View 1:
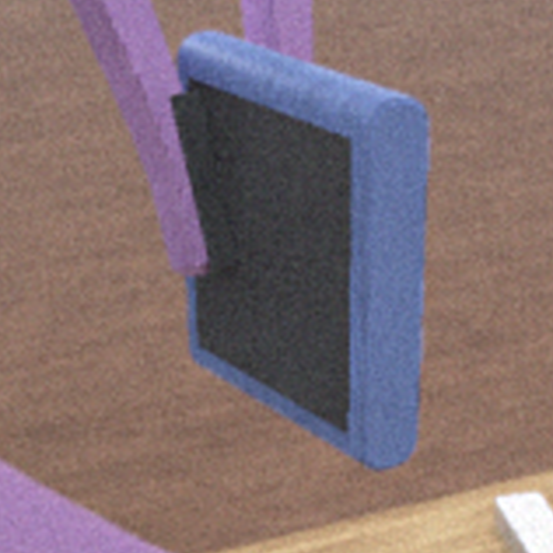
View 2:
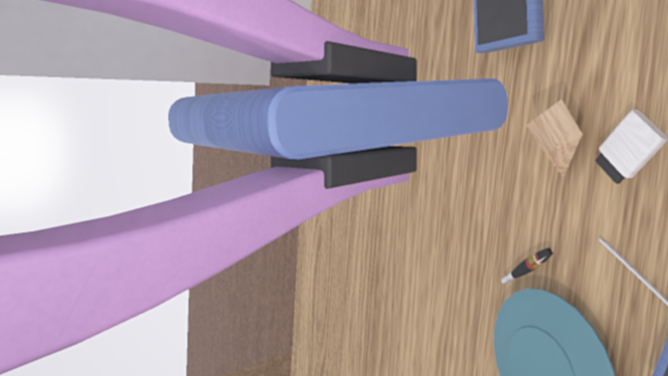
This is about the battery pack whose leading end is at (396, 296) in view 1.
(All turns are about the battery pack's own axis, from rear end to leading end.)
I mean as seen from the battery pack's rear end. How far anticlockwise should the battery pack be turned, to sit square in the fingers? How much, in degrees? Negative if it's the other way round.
-4
